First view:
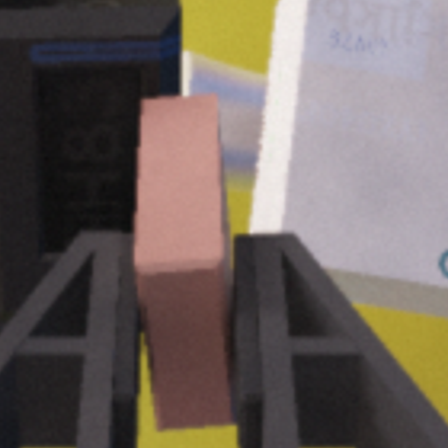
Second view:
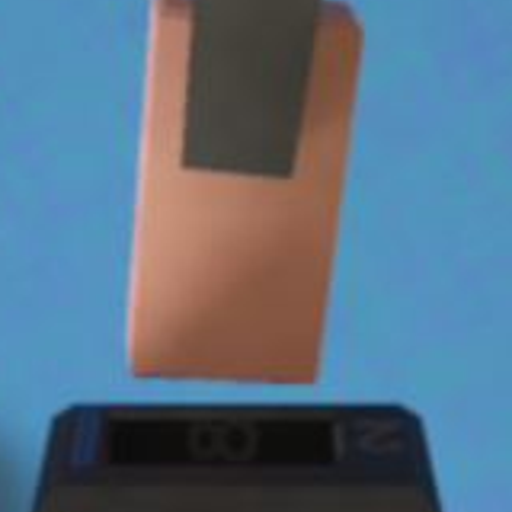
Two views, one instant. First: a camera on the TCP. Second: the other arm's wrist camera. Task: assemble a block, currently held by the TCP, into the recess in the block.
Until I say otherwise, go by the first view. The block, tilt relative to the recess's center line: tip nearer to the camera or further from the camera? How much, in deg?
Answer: 5° nearer
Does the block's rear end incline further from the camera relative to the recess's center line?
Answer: yes
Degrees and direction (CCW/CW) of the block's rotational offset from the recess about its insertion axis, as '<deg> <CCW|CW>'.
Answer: 6 CCW
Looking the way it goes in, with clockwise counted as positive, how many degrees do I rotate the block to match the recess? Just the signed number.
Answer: +6
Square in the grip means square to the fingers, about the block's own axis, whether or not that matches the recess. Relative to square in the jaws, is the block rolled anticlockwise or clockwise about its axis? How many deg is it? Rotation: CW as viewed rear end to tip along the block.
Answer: 6° anticlockwise
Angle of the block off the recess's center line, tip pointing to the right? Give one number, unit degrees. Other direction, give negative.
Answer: 4
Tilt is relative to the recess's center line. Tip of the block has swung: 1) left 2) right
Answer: 2
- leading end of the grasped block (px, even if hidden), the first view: (187, 170)
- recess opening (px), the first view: (91, 165)
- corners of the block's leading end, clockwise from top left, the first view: (149, 102), (211, 96), (225, 235), (165, 241)
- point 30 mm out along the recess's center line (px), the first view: (95, 292)
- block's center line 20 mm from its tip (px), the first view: (188, 271)
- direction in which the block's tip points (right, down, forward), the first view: [0.01, -0.50, 0.87]
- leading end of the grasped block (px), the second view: (219, 365)
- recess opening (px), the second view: (222, 436)
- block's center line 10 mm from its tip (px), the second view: (230, 264)
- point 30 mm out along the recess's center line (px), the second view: (220, 95)
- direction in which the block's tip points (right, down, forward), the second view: [-0.10, 0.86, 0.51]
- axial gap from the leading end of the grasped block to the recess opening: 0.27 cm
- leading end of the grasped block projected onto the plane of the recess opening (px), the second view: (220, 392)
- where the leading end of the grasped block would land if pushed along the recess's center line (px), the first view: (186, 160)
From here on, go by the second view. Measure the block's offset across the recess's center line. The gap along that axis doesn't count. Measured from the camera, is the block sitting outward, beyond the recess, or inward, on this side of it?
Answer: Outward
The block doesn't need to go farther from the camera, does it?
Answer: No, it doesn't.
